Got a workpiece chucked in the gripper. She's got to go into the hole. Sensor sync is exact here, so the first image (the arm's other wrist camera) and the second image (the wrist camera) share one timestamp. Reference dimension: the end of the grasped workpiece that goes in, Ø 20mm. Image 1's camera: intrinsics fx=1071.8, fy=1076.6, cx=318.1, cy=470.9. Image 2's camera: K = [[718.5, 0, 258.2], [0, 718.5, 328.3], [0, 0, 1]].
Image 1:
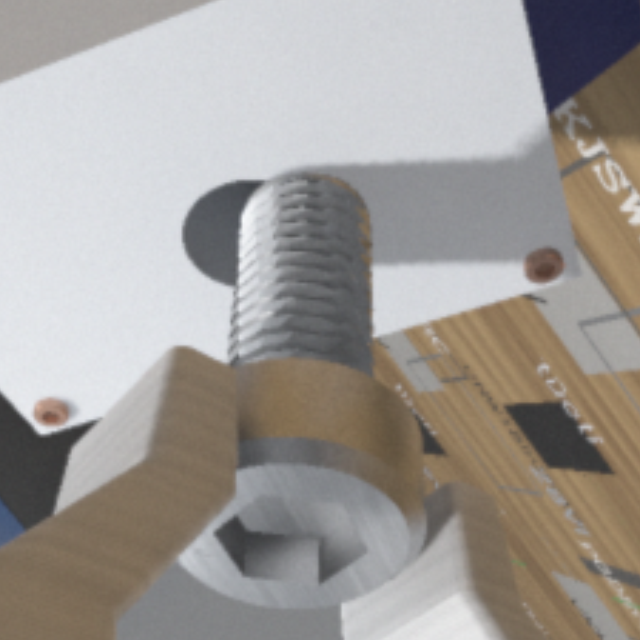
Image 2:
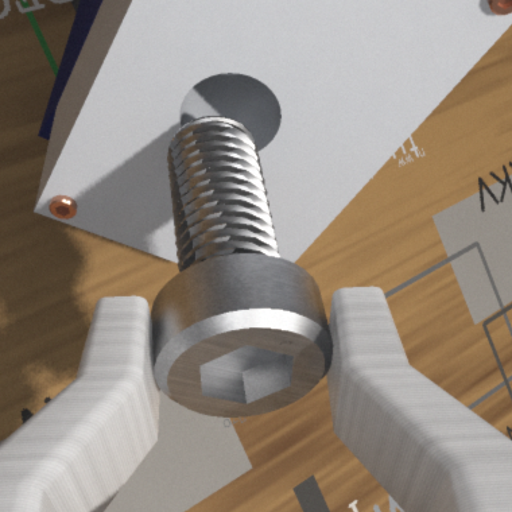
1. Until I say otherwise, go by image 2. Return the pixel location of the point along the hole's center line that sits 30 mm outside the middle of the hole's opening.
(232, 217)

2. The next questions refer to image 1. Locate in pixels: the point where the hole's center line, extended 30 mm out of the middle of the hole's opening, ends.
(256, 384)

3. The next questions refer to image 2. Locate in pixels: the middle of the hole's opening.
(230, 118)

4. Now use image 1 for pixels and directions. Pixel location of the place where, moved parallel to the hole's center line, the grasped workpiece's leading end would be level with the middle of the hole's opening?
(306, 218)

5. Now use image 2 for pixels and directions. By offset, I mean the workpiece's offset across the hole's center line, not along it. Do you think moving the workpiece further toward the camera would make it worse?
No

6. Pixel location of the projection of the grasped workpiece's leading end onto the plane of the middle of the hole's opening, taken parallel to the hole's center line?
(212, 147)

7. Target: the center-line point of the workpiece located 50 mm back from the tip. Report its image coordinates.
(239, 330)

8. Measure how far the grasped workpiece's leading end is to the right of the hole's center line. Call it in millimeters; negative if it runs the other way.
-4.1

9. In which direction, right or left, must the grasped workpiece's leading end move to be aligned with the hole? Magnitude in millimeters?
right, 4.1 mm

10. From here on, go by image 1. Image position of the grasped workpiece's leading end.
(306, 223)

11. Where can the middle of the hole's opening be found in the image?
(252, 237)

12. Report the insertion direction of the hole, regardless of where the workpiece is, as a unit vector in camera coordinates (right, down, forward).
[-0.06, -0.80, 0.60]

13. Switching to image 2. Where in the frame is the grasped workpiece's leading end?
(212, 150)

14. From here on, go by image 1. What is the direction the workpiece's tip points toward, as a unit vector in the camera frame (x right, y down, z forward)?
[0.02, -0.76, 0.65]

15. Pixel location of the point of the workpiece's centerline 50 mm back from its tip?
(294, 477)
